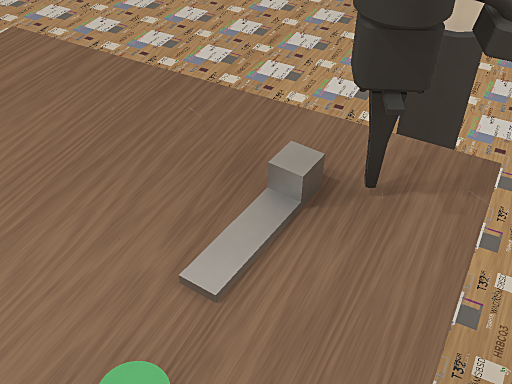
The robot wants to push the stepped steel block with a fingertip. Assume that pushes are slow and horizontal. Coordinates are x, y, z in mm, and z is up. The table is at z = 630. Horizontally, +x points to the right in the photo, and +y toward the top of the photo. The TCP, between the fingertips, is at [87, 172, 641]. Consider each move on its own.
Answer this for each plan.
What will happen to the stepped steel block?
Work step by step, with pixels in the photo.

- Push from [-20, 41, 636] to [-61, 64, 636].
Center of mass: [274, 202]
Path: [251, 302] to [198, 278]
Looking along the push, its line passes 100 mm left of the center of mass.
Pushing on the left turns it clockwise.
Answer: It slides, and turns clockwise by about 15° (seen from above).

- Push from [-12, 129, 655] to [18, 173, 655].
Center of mass: [274, 202]
Path: [261, 204] to [294, 170]
The line of the push goes through the center of mass.
That leaves almost no lever to turn it.
Answer: It slides along with almost no turn.

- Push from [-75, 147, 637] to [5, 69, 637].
Center of mass: [274, 202]
Path: [188, 204] to [282, 272]
Looking along the push, its line passes 50 mm right of the center of mass.
Pushing on the right turns it counterclockwise.
Answer: It slides, and turns counterclockwise by about 40° (seen from above).

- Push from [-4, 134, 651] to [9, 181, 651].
Center of mass: [274, 202]
Path: [270, 203] to [283, 169]
The line of the push goes through the center of mass.
That leaves almost no lever to turn it.
Answer: It slides along with almost no turn.

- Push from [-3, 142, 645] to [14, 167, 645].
Center of mass: [274, 202]
Path: [272, 202] to [290, 183]
The line of the push goes through the center of mass.
That leaves almost no lever to turn it.
Answer: It slides along with almost no turn.

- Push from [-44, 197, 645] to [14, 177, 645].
Center of mass: [274, 202]
Path: [226, 162] to [289, 177]
Looking along the push, its line passes 35 mm left of the center of mass.
Pushing on the left turns it clockwise.
Answer: It slides, and turns clockwise by about 15° (seen from above).
